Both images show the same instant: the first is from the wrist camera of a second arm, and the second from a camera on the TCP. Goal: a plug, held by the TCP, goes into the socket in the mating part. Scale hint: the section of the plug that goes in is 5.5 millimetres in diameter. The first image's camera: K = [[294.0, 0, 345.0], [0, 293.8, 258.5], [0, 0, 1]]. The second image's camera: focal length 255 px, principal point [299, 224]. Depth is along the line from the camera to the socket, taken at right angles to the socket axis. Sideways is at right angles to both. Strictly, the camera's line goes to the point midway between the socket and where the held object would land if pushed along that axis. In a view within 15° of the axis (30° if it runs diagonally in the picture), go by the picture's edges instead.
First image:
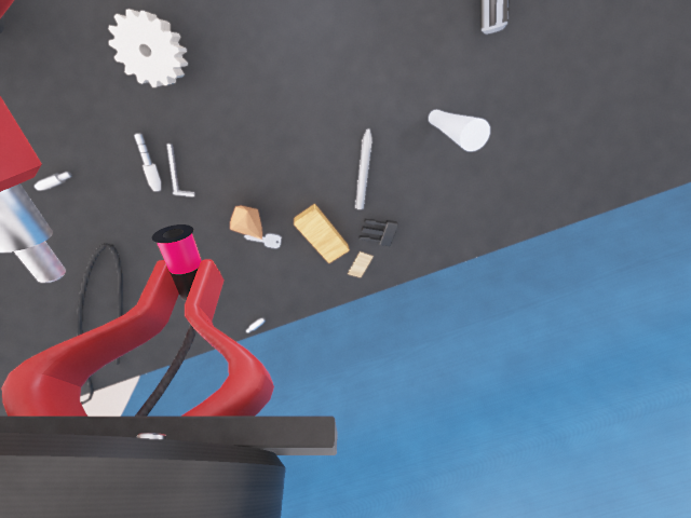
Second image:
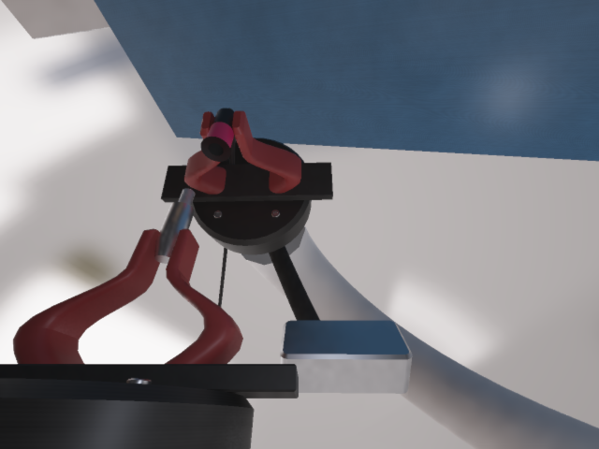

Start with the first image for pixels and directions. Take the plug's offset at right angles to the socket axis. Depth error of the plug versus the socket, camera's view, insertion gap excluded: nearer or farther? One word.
nearer
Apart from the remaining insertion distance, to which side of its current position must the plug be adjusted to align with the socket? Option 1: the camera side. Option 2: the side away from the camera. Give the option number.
2
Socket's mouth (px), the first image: [173, 233]
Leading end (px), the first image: [53, 277]
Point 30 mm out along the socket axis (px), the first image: [132, 128]
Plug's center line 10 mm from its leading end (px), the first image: [27, 243]
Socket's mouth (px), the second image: [215, 149]
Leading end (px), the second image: [189, 191]
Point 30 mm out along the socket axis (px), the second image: [195, 204]
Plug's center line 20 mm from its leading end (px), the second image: [176, 225]
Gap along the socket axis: 0.2 mm
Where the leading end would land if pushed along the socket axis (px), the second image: [189, 191]
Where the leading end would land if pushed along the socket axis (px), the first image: [54, 277]
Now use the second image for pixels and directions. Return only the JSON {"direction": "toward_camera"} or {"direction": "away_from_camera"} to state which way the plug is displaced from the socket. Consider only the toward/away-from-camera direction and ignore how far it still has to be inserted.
{"direction": "away_from_camera"}
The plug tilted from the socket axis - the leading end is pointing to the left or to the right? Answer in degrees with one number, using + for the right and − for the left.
-1
